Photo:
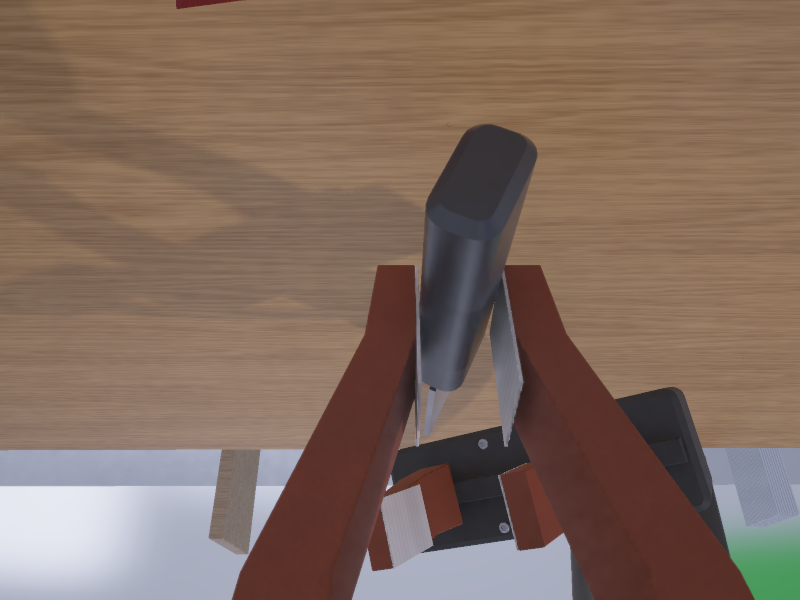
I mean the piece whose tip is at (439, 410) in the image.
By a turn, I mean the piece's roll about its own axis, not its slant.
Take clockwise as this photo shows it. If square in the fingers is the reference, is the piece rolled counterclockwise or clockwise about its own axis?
clockwise
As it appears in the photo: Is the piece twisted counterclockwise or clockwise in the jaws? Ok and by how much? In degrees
clockwise, 25°
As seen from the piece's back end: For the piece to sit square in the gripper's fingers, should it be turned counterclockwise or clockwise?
counterclockwise
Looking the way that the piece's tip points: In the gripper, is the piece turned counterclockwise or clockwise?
clockwise
